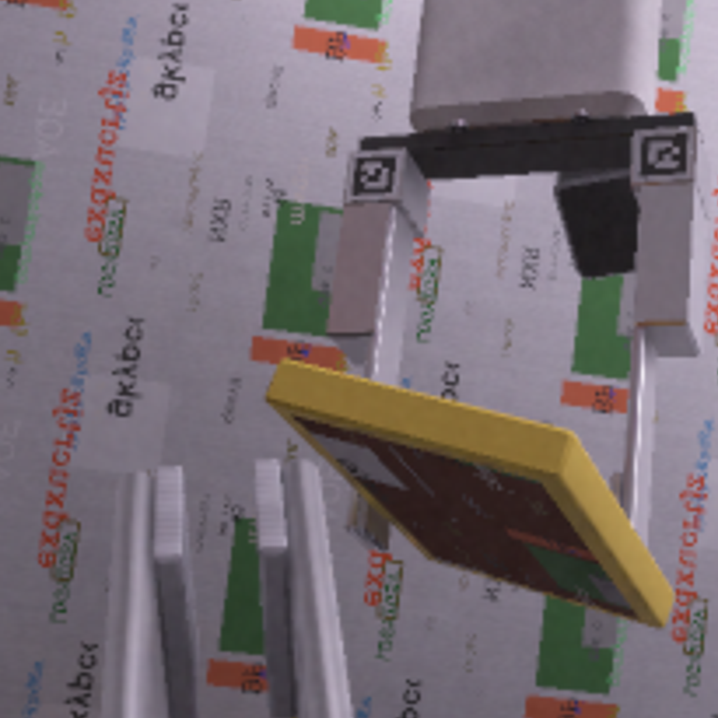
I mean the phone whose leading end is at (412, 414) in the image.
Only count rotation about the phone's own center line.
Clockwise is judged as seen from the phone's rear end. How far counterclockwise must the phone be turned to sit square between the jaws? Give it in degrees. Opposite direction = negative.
-15

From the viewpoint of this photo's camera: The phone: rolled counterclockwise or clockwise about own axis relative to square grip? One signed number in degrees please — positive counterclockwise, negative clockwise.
-15

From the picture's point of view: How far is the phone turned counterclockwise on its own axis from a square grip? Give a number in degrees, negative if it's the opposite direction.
-15

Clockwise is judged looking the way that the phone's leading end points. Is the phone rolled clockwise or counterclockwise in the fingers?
counterclockwise
